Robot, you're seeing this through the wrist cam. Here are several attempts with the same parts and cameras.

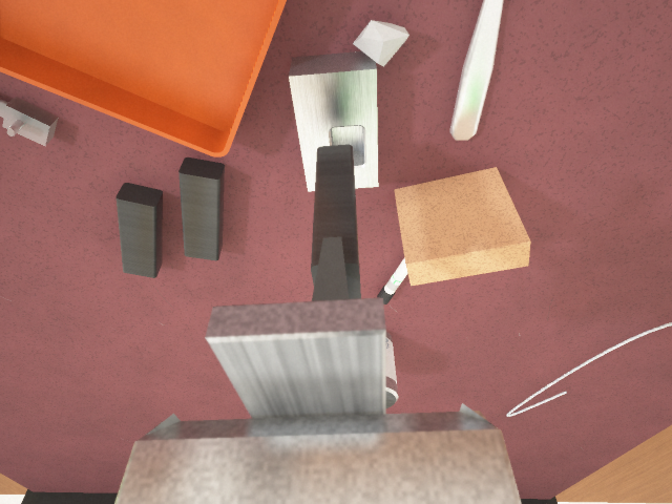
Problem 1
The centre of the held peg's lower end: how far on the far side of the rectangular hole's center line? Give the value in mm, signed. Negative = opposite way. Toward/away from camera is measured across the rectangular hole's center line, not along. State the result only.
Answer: -6
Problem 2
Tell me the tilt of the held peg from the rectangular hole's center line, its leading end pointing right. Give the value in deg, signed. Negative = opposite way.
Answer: 0

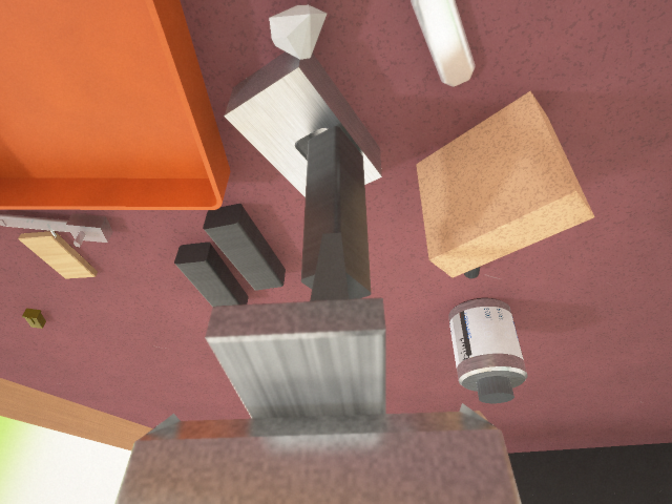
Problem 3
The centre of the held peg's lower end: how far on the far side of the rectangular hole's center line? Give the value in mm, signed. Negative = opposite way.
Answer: -4
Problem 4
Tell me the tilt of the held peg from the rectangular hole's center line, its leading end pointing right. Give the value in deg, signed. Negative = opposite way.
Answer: -2

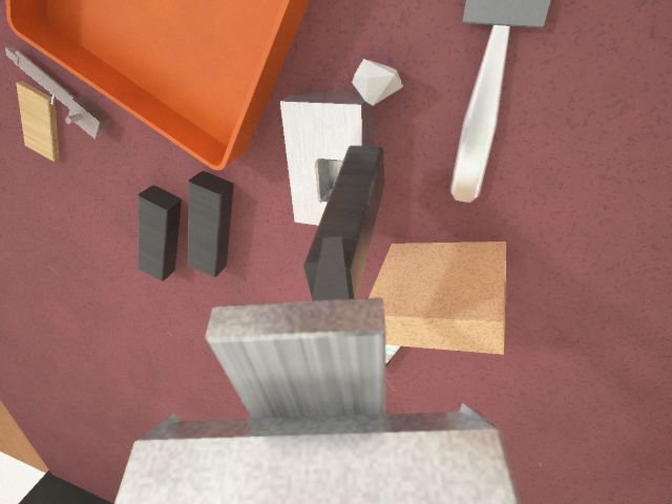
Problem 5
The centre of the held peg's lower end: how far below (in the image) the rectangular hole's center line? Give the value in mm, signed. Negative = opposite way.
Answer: -14
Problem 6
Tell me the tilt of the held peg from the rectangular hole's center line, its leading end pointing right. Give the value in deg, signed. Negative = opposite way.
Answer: -5

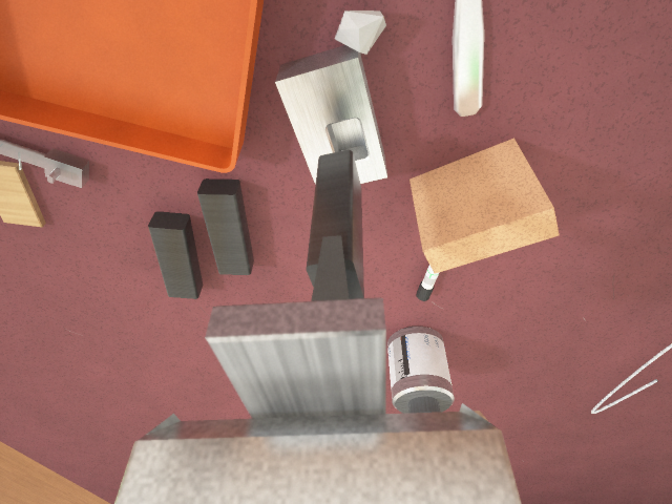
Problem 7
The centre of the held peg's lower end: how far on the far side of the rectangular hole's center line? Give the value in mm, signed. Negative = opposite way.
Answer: +1
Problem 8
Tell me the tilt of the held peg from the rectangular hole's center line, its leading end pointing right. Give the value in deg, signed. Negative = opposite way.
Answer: 0

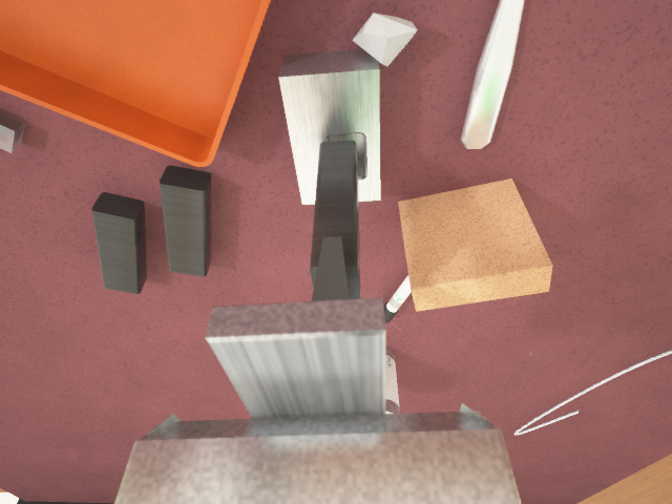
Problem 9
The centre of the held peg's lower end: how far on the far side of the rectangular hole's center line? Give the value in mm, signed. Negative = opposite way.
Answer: +1
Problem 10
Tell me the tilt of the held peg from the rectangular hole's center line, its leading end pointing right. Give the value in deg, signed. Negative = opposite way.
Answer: +1

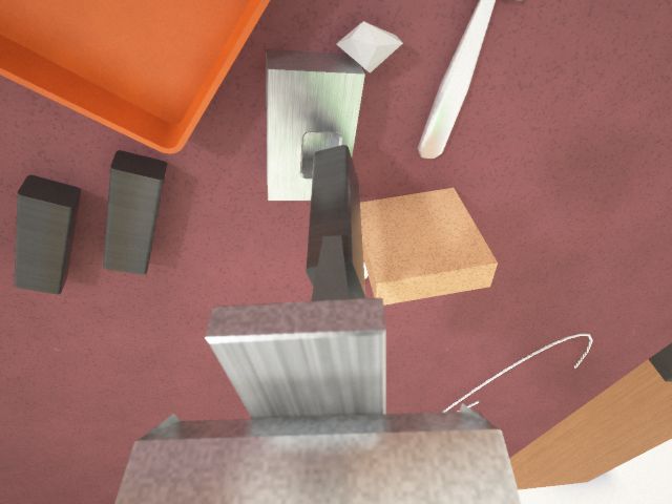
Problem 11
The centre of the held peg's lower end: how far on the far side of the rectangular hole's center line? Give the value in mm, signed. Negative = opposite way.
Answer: +3
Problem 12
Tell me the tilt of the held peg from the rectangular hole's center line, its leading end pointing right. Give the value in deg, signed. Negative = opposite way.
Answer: +9

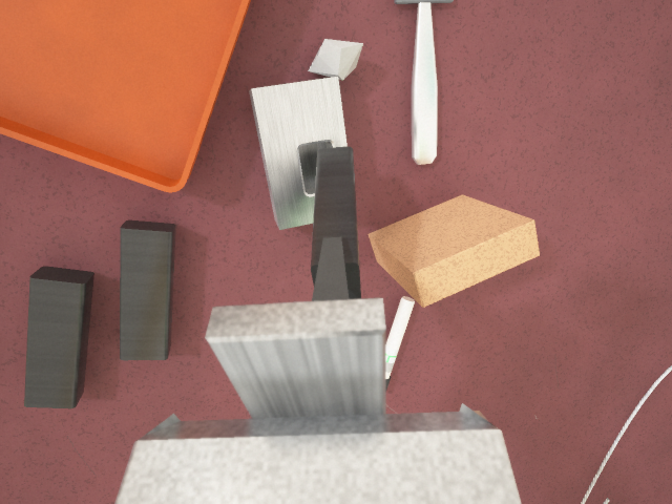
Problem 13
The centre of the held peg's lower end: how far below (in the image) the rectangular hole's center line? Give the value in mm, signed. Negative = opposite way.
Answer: -1
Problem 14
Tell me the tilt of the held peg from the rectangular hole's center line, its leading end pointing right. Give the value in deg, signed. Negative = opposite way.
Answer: +12

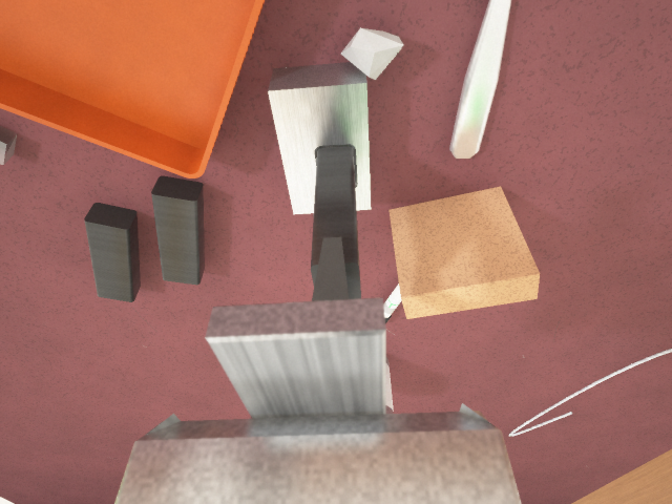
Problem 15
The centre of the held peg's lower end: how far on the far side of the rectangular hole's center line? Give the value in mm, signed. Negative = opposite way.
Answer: 0
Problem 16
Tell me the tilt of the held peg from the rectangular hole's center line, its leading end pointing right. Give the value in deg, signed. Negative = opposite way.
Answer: 0
